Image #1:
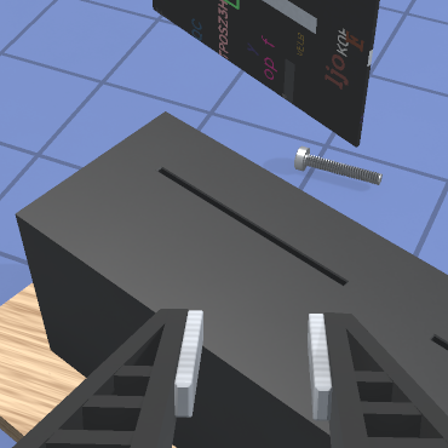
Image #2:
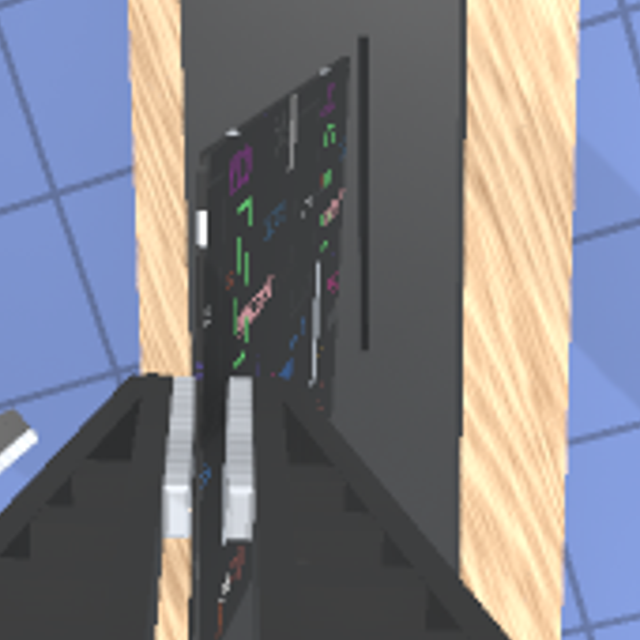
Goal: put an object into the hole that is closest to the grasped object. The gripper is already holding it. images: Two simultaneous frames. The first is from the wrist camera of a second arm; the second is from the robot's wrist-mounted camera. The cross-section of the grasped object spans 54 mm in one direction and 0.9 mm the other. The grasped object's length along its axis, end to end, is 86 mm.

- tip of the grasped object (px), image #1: [250, 74]
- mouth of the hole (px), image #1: [247, 222]
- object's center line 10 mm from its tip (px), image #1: [251, 31]
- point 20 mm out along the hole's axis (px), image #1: [246, 153]
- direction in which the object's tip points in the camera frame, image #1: [-0.03, 0.60, 0.80]
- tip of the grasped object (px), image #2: [338, 241]
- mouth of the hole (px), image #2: [363, 197]
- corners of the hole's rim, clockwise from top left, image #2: [359, 43], [367, 43], [367, 345], [360, 345]
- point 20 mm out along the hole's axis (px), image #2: [352, 213]
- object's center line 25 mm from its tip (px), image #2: [308, 282]
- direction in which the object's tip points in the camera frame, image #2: [0.22, -0.28, 0.93]
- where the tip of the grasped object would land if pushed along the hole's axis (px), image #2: [363, 205]
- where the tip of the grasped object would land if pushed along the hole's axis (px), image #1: [251, 225]
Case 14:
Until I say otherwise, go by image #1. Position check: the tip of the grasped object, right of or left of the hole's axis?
right
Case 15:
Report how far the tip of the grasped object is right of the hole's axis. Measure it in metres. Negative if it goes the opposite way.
0.001
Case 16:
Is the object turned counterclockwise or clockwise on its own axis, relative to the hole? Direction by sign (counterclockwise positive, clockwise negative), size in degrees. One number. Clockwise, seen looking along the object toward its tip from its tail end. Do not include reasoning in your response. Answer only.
-4
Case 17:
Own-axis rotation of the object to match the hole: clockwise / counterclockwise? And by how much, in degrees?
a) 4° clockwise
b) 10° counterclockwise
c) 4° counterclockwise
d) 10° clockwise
c
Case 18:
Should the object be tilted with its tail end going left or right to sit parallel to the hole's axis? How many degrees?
1° left
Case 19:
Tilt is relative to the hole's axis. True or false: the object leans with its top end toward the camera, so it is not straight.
True
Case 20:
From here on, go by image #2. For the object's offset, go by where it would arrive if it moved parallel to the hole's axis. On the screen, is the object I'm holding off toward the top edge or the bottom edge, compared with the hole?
bottom
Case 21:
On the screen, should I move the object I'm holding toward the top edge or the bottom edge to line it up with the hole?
top
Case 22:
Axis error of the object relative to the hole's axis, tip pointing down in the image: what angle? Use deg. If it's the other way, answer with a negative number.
-4
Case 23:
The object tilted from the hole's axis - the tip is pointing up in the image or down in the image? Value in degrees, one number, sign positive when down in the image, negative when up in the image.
-4
